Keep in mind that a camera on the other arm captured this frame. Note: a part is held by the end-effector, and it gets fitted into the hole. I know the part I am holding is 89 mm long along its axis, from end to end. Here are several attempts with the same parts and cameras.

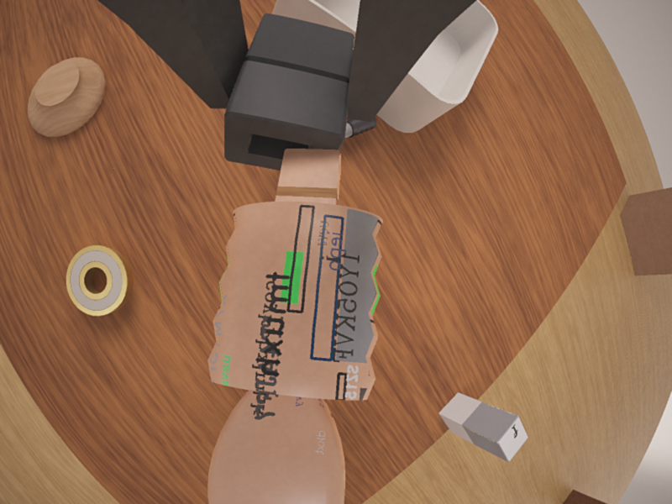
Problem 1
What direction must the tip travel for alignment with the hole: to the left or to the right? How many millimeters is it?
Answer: 7.3 mm left

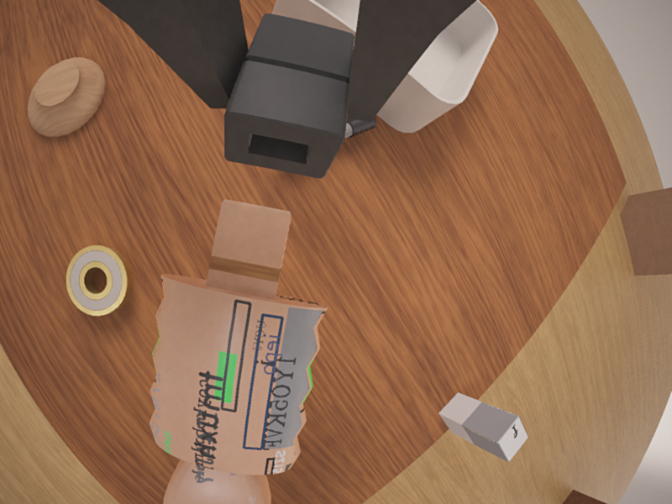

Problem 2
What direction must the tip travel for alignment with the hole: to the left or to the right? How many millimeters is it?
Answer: 1.7 mm right

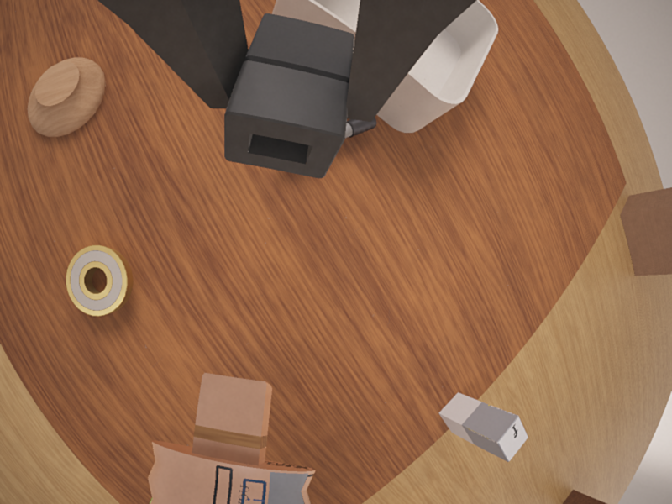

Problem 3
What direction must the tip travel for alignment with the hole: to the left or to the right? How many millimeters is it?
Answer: 1.0 mm right

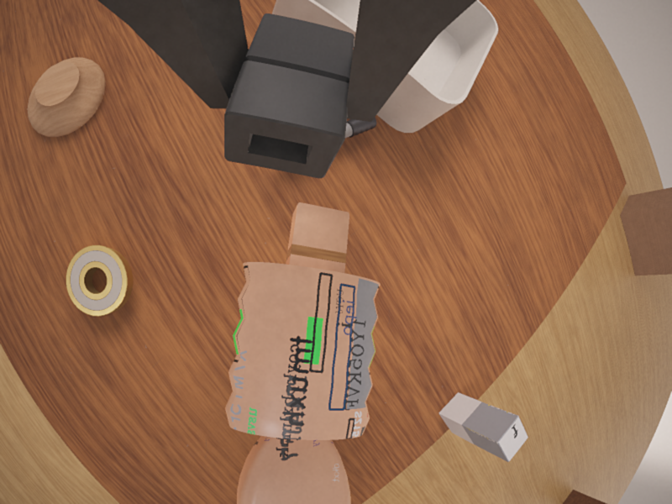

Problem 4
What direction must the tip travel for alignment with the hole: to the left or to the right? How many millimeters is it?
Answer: 10.6 mm left

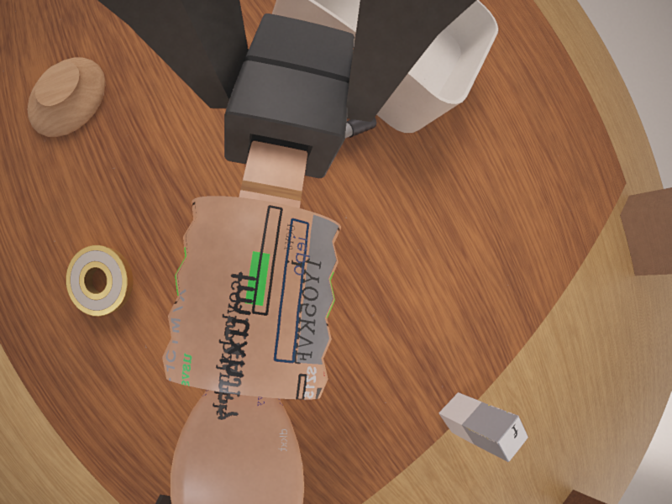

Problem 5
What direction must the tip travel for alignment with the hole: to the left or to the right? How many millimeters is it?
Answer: 0.0 mm

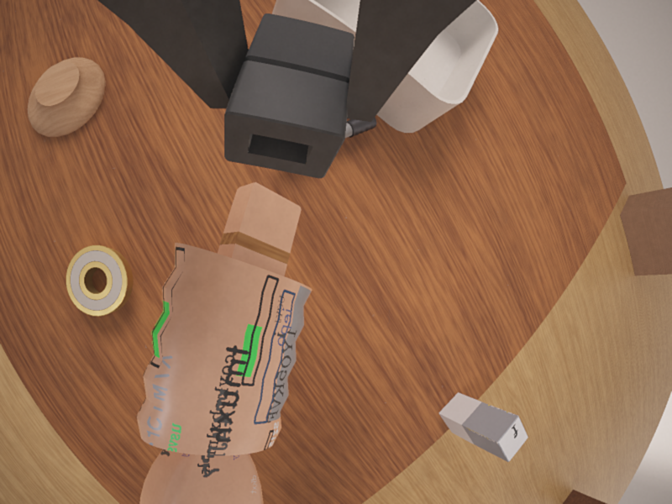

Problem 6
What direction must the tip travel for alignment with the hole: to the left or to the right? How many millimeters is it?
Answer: 0.1 mm left

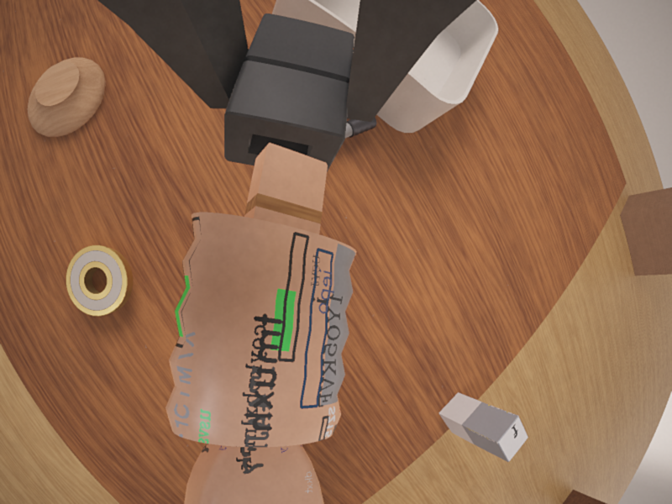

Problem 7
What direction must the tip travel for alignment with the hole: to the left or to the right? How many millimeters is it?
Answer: 2.7 mm left

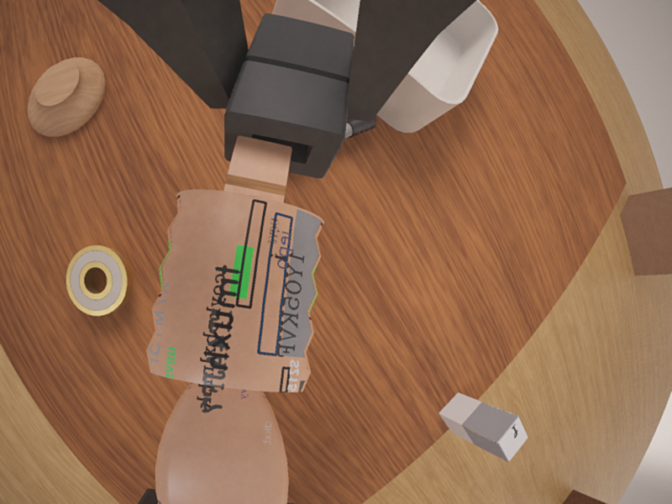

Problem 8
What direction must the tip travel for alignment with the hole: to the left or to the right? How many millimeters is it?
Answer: 3.3 mm right
